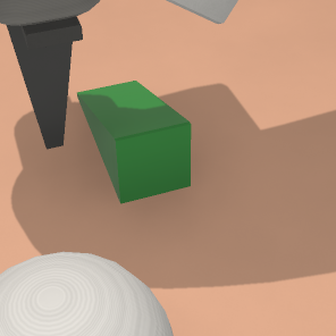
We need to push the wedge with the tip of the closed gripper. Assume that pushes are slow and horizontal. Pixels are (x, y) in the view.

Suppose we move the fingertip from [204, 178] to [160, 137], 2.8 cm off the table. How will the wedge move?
It slides along with almost no turn.
